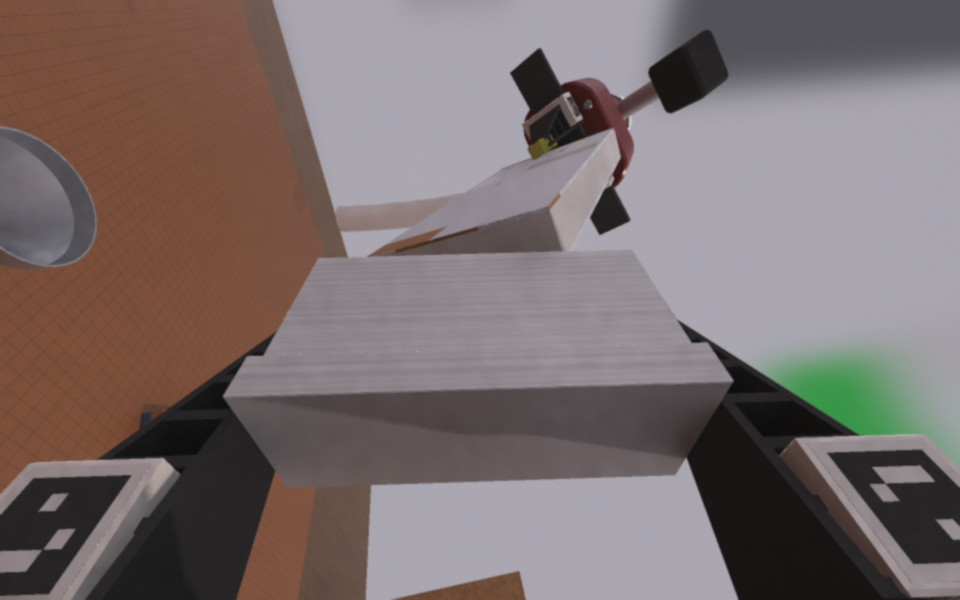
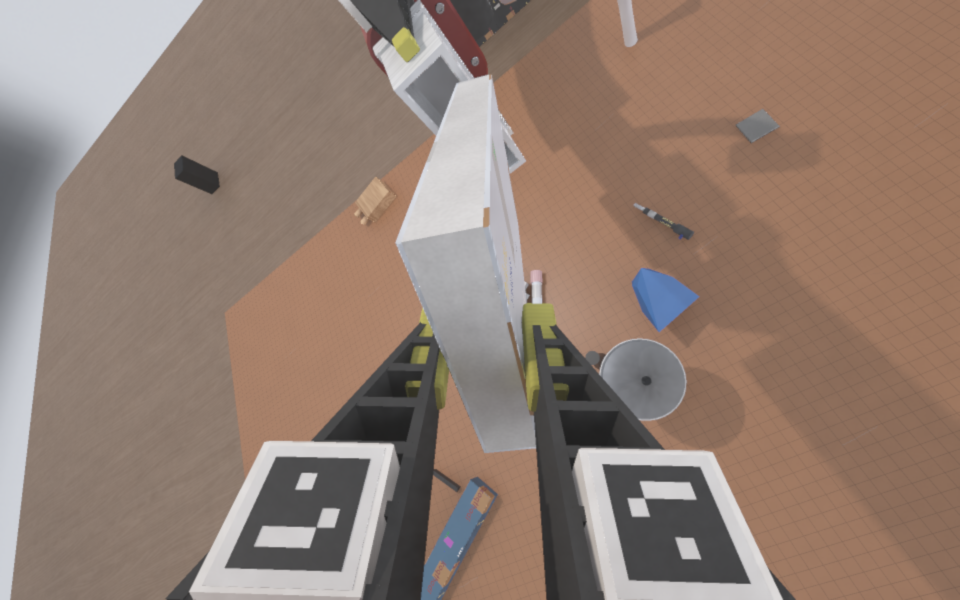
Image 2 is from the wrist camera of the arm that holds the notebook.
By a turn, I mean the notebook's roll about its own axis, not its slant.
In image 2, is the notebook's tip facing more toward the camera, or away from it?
away

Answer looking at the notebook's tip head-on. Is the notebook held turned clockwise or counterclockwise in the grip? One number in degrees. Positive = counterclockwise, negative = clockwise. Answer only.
-13
